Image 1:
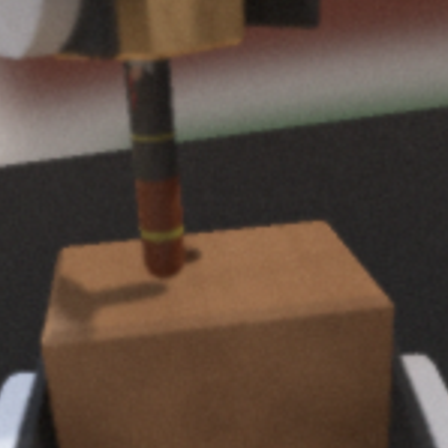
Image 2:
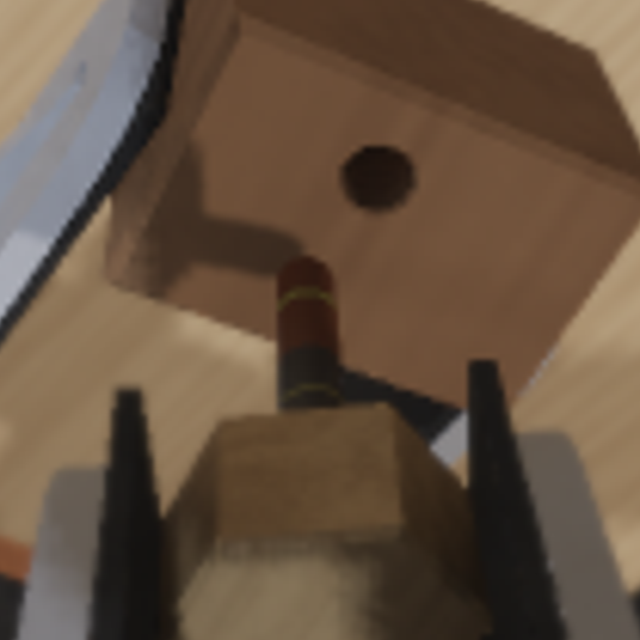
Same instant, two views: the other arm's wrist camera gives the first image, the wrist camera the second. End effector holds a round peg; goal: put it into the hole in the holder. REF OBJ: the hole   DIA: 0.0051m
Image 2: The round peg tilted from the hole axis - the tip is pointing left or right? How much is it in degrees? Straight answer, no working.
1° right
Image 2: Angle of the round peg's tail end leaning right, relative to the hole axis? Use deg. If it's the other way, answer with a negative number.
-1
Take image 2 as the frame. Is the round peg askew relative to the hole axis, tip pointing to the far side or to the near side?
near side
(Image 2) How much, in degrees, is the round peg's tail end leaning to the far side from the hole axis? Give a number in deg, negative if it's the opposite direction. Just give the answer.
2
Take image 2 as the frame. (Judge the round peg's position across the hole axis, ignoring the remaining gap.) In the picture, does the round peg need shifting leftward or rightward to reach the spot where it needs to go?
It needs shifting rightward.
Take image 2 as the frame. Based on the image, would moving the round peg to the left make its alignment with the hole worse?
Yes
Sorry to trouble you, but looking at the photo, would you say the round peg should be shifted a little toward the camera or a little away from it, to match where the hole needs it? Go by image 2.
toward
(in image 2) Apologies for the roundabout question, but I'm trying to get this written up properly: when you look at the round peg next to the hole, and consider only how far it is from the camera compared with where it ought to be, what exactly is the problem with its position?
It's too far from the camera
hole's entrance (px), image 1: [177, 255]
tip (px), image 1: [166, 276]
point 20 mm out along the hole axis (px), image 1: [160, 73]
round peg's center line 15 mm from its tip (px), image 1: [152, 131]
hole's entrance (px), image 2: [376, 180]
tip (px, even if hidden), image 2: [304, 268]
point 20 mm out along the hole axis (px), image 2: [407, 357]
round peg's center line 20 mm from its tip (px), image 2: [314, 470]
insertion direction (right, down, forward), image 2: [-0.07, -0.54, 0.84]
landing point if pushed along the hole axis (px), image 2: [303, 260]
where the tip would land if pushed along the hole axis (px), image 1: [167, 286]
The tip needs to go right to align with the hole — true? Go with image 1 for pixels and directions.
yes
